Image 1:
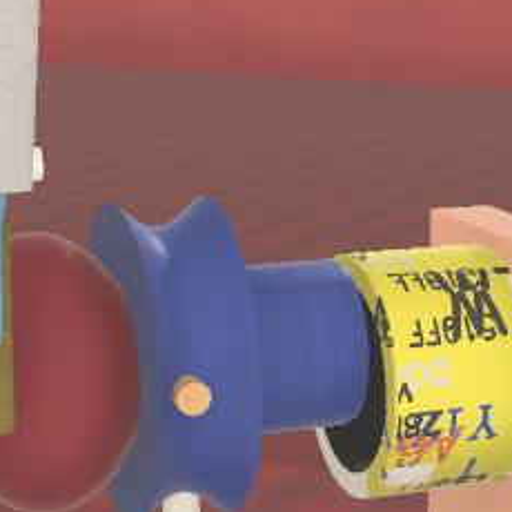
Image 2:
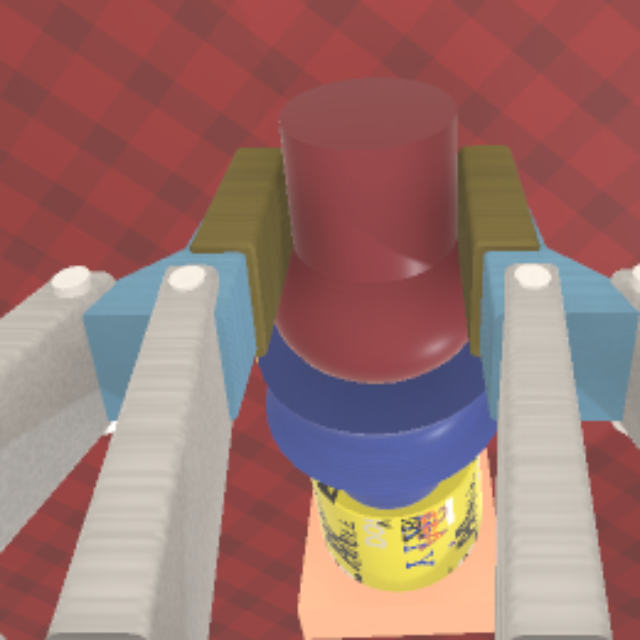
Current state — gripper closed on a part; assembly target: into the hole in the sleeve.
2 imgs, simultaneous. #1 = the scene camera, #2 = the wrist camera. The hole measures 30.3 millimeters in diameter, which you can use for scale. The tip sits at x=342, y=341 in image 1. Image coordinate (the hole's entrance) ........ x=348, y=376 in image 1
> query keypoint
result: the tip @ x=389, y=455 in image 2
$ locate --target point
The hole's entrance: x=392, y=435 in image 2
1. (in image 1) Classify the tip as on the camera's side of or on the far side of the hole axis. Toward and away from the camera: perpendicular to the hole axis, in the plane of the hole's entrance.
camera's side
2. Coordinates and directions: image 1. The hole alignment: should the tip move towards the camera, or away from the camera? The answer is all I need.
away
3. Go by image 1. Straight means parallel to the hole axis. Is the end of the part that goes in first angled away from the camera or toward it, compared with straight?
toward
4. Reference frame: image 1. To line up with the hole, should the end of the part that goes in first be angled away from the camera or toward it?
away
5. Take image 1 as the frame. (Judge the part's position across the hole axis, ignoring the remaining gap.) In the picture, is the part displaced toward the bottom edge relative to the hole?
No
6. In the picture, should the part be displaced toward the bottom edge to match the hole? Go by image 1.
Yes
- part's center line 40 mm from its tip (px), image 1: x=89, y=367
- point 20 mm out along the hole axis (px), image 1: x=228, y=388
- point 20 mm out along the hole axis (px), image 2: x=384, y=371
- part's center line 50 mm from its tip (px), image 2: x=378, y=271
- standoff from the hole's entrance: 1.3 mm
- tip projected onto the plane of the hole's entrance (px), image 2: x=390, y=459
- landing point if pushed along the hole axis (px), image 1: x=349, y=340
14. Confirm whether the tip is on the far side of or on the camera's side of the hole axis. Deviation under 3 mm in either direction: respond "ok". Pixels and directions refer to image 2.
camera's side
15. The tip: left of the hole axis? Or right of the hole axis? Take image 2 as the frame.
left
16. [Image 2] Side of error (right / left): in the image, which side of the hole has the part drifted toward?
Left
